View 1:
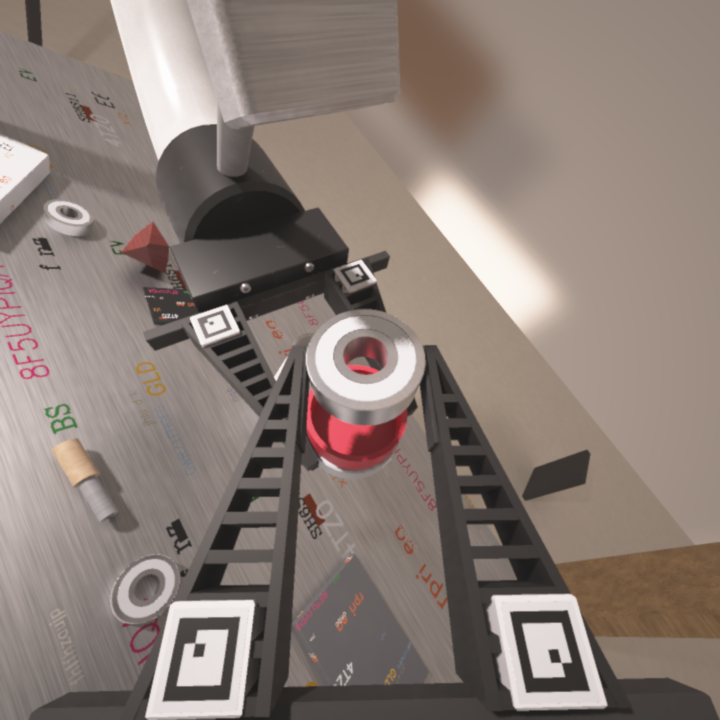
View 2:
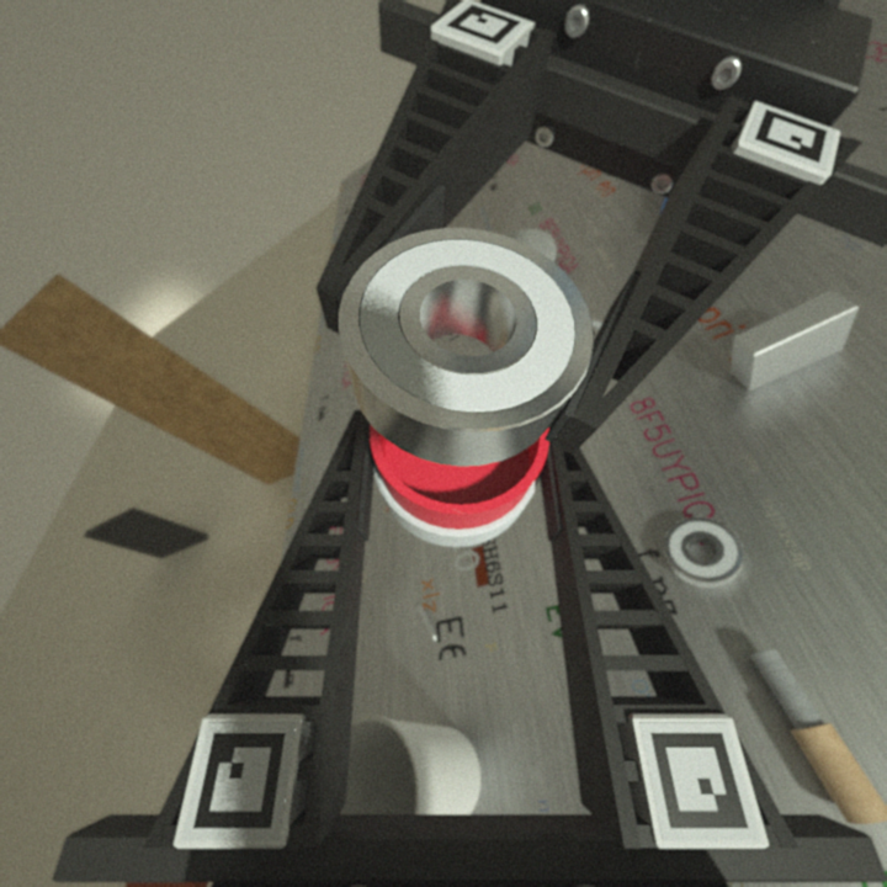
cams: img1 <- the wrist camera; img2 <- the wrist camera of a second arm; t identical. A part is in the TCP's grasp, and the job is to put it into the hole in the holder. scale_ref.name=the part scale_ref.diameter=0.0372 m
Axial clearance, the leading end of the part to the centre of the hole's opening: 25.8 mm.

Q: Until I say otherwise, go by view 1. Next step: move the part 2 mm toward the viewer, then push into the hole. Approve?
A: Not yet. Swing the part's rear end 4.1° to the right, pivoting on its leading end. Then make that move, and slide it straight in.
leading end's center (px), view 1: (364, 374)
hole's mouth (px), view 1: (356, 409)
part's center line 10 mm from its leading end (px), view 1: (365, 359)
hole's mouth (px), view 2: (459, 427)
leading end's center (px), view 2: (458, 366)
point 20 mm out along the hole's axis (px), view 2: (464, 376)
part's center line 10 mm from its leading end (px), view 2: (466, 327)
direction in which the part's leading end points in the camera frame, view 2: [-0.07, 0.39, 0.92]
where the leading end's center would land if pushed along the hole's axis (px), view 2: (453, 435)
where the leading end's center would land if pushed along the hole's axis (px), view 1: (357, 403)
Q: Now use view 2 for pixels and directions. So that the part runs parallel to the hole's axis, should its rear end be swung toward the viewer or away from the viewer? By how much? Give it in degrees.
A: 1.6° away
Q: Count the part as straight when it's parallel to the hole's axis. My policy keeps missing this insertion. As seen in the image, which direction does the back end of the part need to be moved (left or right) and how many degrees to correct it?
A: Left, 3.9 degrees
